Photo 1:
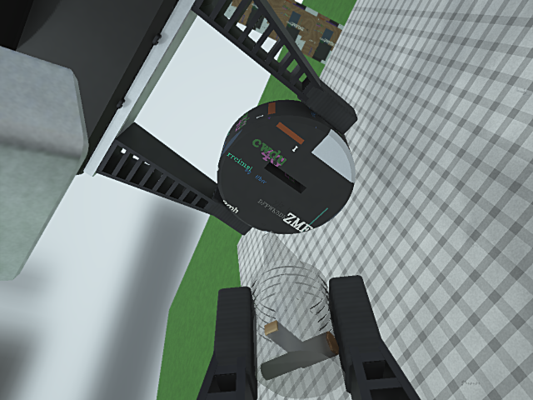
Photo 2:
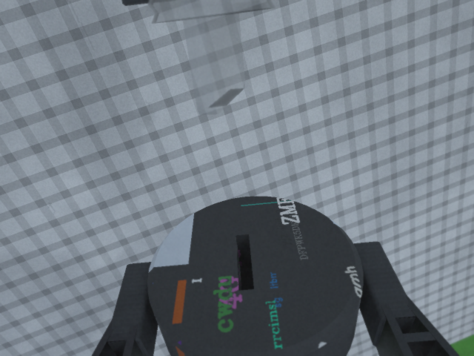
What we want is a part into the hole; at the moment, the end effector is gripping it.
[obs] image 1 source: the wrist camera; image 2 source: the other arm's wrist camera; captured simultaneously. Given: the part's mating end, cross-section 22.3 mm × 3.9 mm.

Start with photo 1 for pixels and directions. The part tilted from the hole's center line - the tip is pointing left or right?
left
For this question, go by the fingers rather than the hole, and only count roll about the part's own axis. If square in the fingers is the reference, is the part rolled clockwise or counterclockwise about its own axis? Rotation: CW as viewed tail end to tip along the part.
counterclockwise
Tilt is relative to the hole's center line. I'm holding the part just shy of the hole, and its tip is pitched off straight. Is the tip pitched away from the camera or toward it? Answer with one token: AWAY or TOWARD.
TOWARD
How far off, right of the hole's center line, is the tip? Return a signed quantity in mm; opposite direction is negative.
-1
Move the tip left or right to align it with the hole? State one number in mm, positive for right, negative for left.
1
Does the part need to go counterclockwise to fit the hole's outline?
Yes
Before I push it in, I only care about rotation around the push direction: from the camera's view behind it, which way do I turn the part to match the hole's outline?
Counterclockwise
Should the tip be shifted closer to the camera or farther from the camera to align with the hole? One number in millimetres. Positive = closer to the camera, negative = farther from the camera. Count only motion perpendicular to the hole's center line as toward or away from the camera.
-1
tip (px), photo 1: [284, 250]
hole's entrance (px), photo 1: [285, 178]
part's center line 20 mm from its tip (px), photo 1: [290, 295]
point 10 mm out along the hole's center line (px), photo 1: [286, 189]
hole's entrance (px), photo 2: [244, 259]
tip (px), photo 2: [224, 100]
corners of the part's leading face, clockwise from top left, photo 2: [199, 114], [230, 88], [244, 88], [217, 114]
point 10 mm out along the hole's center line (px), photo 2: [241, 236]
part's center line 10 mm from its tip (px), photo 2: [218, 52]
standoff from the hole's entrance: 53 mm
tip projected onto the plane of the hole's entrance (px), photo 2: [244, 264]
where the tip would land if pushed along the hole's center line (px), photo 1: [282, 175]
